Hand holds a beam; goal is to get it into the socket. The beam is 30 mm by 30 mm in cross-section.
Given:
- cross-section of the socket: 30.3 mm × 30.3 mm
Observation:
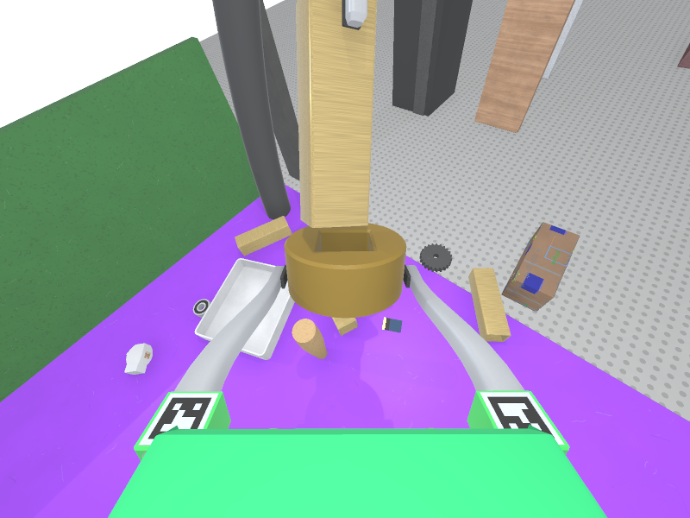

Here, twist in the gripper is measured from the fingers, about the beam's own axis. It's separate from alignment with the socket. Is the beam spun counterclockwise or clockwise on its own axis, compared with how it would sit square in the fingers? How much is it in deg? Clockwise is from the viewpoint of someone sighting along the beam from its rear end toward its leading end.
6° clockwise

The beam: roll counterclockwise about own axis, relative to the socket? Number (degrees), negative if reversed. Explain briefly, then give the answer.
Across its leading end, its midline runs from (305, 223) to (358, 221)
Matched to the socket, that would run from (305, 221) to (360, 222)
So it's rolled about 19° counterclockwise
Final answer: 19

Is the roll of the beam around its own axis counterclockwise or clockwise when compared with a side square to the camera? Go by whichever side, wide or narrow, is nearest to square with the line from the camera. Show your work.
Across its leading end, its midline runs from (305, 223) to (358, 221)
Square to the camera, that would run from (304, 222) to (360, 222)
So it's rolled about 18° counterclockwise
Final answer: Counterclockwise

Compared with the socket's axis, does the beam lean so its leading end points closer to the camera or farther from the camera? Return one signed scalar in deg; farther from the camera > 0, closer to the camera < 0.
-9

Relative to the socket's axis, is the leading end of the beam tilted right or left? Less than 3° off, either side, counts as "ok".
ok
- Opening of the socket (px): (345, 239)
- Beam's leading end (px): (332, 222)
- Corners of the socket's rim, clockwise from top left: (320, 230), (369, 230), (374, 250), (316, 250)
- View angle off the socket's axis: 68°
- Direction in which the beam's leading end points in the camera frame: [-0.01, 0.97, 0.26]
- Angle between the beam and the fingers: 1°
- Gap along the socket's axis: 12.1 mm
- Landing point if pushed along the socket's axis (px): (333, 242)
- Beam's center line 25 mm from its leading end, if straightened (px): (331, 174)
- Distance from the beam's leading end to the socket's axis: 8.5 mm
